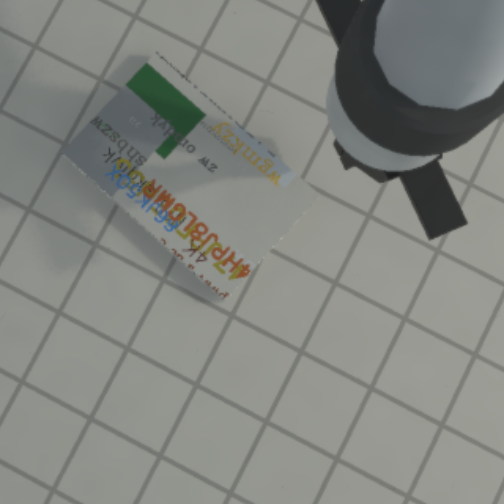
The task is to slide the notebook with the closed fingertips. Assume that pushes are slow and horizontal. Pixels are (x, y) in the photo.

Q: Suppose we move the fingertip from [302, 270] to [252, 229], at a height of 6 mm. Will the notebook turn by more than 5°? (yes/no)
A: no
